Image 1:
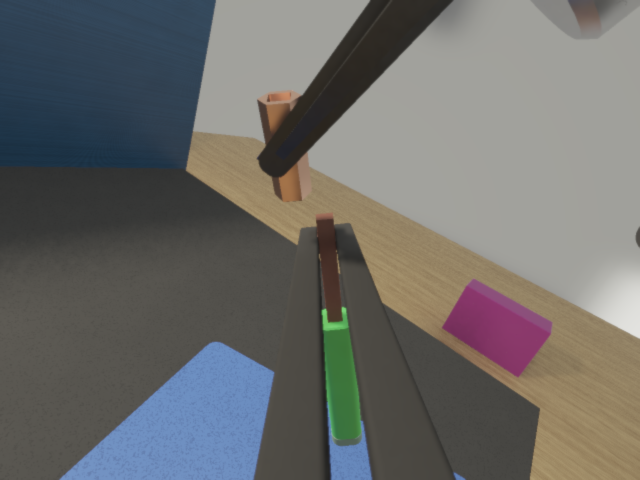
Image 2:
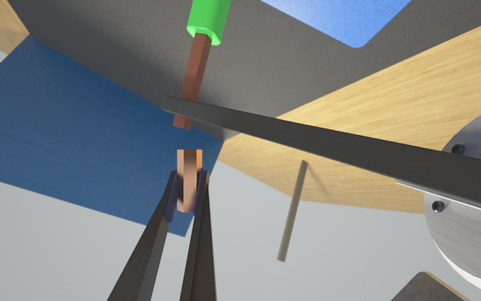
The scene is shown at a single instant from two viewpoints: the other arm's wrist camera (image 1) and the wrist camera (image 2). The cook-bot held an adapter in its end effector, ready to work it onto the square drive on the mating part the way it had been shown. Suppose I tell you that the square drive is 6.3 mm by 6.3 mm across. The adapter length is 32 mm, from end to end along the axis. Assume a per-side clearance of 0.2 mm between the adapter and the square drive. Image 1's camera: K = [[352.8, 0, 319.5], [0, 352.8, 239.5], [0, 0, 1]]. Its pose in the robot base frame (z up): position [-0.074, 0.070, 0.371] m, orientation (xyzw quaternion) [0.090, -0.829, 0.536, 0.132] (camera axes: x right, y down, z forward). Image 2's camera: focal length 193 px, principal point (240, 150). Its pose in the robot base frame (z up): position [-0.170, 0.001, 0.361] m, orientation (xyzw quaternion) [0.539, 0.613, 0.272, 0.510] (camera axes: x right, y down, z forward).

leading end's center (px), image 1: (293, 192)
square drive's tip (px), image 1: (324, 216)
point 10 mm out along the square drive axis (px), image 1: (321, 189)
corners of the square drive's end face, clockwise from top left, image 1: (315, 214), (332, 212), (333, 218), (315, 220)
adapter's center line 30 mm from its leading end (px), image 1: (280, 105)
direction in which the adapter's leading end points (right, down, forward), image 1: [0.08, 0.76, 0.64]
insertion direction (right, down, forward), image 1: [0.10, 0.91, 0.41]
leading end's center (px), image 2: (189, 149)
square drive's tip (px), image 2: (181, 127)
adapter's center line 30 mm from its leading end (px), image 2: (189, 204)
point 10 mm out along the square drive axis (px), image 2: (176, 147)
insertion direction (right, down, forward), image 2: [0.26, -0.96, -0.07]
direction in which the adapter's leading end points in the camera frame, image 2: [0.00, -1.00, 0.01]
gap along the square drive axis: 10.5 mm
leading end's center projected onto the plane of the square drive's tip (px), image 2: (194, 130)
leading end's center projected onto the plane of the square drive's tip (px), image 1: (297, 221)
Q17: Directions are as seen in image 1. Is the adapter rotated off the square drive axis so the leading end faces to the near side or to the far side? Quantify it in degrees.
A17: far side, 16 degrees
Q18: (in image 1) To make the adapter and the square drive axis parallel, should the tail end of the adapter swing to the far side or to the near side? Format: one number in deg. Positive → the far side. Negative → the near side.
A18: 16
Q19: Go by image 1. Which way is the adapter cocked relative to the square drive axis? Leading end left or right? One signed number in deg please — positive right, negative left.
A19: 0
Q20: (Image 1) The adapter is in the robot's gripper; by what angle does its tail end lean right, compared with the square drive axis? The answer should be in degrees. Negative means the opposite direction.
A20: 0
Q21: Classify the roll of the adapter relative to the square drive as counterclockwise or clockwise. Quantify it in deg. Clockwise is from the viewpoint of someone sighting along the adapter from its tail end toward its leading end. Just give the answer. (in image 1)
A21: clockwise, 1 degree
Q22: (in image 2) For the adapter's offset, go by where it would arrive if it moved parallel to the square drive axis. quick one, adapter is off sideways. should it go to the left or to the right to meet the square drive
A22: to the left
